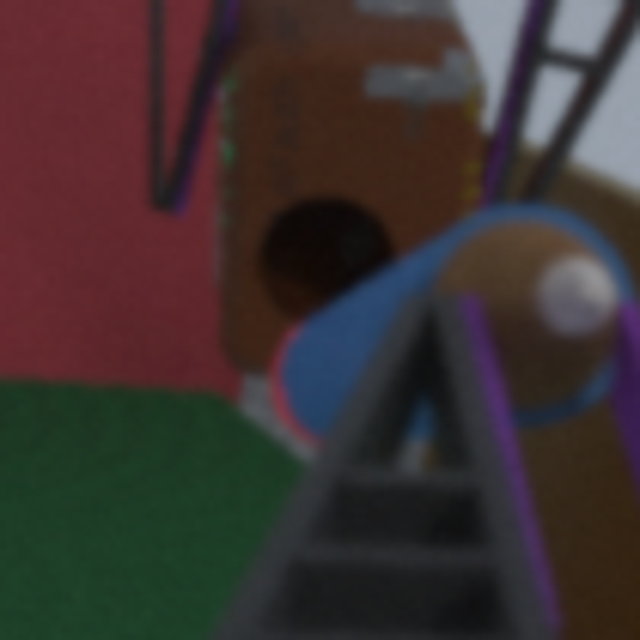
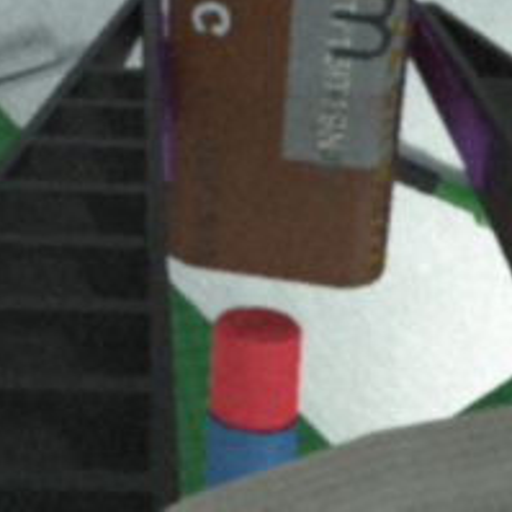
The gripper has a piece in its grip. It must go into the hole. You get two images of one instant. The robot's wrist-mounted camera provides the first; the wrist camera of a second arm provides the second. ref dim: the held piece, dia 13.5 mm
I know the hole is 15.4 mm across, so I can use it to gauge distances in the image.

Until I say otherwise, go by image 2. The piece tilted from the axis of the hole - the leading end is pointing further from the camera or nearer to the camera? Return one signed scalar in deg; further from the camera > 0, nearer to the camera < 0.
+21
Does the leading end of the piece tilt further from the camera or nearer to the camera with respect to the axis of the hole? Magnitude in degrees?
Further, 21 degrees
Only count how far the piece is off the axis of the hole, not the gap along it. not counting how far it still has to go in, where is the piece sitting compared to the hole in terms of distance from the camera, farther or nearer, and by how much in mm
farther, 4.1 mm
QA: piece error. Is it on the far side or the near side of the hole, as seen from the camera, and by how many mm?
Far side, 4.1 mm
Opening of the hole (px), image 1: [326, 262]
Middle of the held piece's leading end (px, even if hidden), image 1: [336, 382]
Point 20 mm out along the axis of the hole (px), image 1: [334, 316]
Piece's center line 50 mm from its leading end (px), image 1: [392, 362]
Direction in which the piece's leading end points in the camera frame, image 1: [-0.04, 0.15, 0.99]
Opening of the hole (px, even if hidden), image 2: [266, 172]
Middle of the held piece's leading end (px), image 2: [258, 319]
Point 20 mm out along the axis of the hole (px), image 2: [258, 288]
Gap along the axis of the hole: 29.0 mm
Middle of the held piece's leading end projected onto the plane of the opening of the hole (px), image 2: [268, 156]
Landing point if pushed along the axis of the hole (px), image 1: [323, 297]
